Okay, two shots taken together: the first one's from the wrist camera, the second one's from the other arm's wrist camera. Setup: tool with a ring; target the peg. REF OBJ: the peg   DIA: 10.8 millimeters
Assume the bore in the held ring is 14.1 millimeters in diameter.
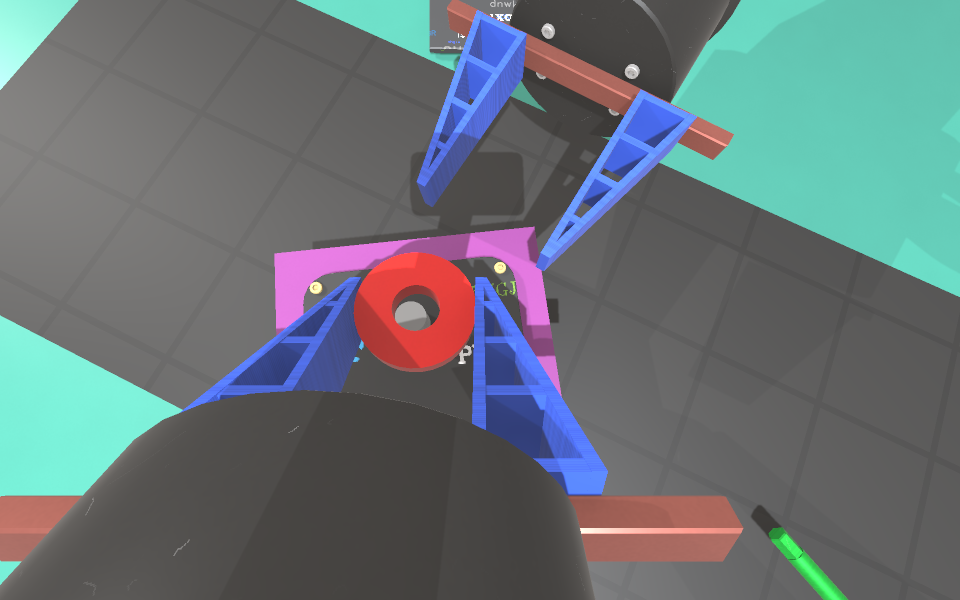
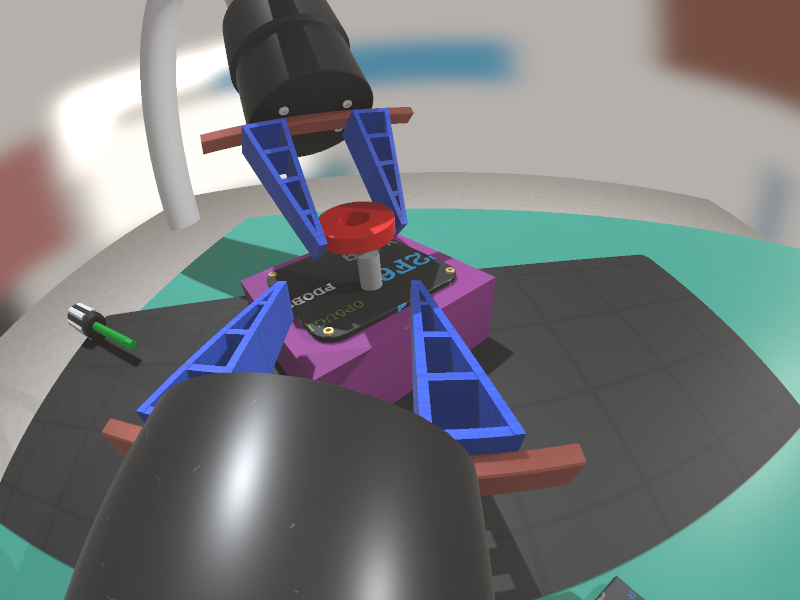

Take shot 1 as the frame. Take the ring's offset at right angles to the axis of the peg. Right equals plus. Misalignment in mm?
4 mm

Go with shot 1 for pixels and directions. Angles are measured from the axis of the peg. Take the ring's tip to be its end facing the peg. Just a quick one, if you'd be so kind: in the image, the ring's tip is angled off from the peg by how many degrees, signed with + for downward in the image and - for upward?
+7°

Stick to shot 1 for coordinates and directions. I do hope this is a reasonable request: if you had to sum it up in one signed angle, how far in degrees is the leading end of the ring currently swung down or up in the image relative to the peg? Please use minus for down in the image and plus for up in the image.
-7°

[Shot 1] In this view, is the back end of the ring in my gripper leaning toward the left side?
No

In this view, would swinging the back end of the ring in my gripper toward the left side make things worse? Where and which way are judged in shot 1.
No

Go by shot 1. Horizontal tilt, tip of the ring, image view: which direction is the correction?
Right

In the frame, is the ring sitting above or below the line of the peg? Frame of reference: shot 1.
Below
